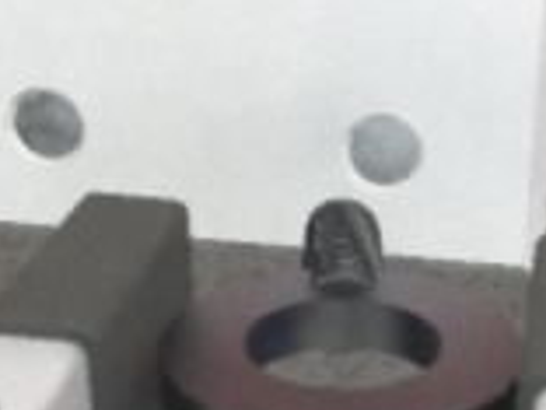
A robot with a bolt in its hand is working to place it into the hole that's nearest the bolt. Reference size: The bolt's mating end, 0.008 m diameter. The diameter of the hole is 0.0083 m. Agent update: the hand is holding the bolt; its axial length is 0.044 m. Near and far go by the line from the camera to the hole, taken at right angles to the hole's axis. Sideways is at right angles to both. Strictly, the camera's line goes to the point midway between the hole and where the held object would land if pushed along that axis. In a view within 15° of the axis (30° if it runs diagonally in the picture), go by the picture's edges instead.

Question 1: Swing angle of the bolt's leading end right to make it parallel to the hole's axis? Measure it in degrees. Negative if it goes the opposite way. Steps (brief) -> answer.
Leading end at (342, 232)
30 mm back along its center line: (343, 370)
If it were straight, that would be at (275, 366)
The difference has a component of 62.6 px right
At about 12.45 px/mm, that's 62.6 / 12.45 = 5.0 mm
Its rear end leans asin(5.0 / 30) = 10° that way, so its leading end points left
Answer: +10
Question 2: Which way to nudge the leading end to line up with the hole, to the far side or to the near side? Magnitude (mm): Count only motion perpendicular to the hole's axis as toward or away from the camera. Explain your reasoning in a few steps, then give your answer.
Leading end at (342, 232), hole at (382, 154)
Gap along the axis ≈ 20.2 mm
Pushed straight in, it lands at (374, 169)
Its miss has a component of 16.5 px to the far side
Scale that way ≈ 8.13 px/mm
Offset = 16.5 / 8.13 = 2.0 mm
Answer: near side, 2.0 mm
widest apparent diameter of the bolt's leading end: 76 px
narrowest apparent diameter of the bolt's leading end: 70 px
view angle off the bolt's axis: 22°
